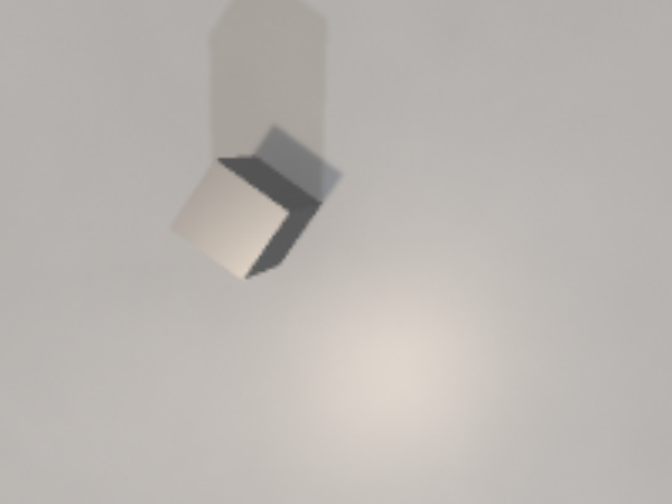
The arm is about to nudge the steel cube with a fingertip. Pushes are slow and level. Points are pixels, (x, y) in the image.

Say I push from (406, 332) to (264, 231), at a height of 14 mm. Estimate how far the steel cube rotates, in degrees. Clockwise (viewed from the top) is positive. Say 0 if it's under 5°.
0
